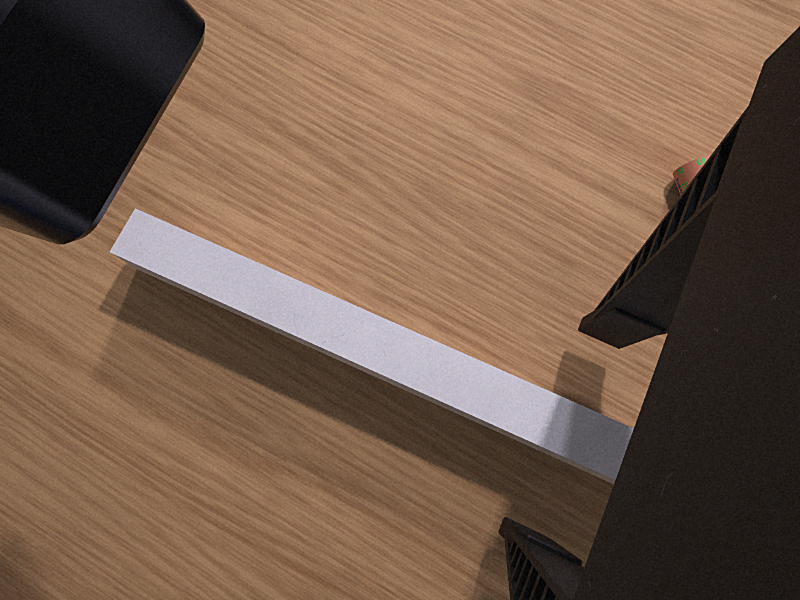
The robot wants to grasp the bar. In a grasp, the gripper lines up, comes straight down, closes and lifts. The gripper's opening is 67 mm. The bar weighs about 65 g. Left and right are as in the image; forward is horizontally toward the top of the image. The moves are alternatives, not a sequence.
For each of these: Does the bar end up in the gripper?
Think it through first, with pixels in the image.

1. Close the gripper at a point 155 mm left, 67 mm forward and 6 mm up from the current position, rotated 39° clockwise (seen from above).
Open fingertips: [19, 272] and [202, 192]
Their height above the table: 19 mm
Way in: clear.
The fingers overlap it by 2 mm from their tips.
They meet a corner or a slope.
That's too steep for friction to hold.
Answer: No

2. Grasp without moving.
Open fingertips: [526, 526] and [598, 340]
Their height above the table: 12 mm
Way in: clear.
The fingers overlap it by 9 mm from their tips.
Width at the pads: 17 mm
Once gripped, the pads press on it head-on.
Weight: about 65 g
Center of mass: [383, 350], 67 mm horizontally from the middle of where it's gripped
The pads can hold that.
Answer: Yes

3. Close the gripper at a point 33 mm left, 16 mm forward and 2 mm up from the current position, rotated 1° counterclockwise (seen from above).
Open fingertips: [427, 476] and [500, 292]
Their height above the table: 14 mm
Way in: clear.
The fingers overlap it by 7 mm from their tips.
Width at the pads: 17 mm
Once gripped, the pads press on it head-on.
Weight: about 65 g
Center of mass: [383, 350], 30 mm horizontally from the middle of where it's gripped
The pads can hold that.
Answer: Yes

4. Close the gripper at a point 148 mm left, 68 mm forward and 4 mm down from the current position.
Open fingertips: [97, 322] and [191, 164]
Their height above the table: 9 mm
Way in: clear.
The fingers overlap it by 12 mm from their tips.
Width at the pads: 16 mm
Once gripped, the pads press on it head-on.
Weight: about 65 g
Center of mass: [383, 350], 96 mm horizontally from the middle of where it's gripped
The pads can hold that.
Answer: Yes

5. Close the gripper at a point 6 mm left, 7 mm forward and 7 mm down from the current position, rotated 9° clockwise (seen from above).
Open fingertips: [487, 492] and [585, 331]
Their height above the table: 5 mm
Way in: clear.
The fingers overlap it by 16 mm from their tips.
Width at the pads: 20 mm
Once gripped, the pads press on it head-on.
Weight: about 65 g
Center of mass: [383, 350], 57 mm horizontally from the middle of where it's gripped
The pads can hold that.
Answer: Yes

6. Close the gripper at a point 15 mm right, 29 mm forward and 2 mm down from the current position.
Open fingertips: [565, 434] and [630, 261]
Their height above the table: 11 mm
Way in: a finger hits the bar at [546, 439].
Answer: No
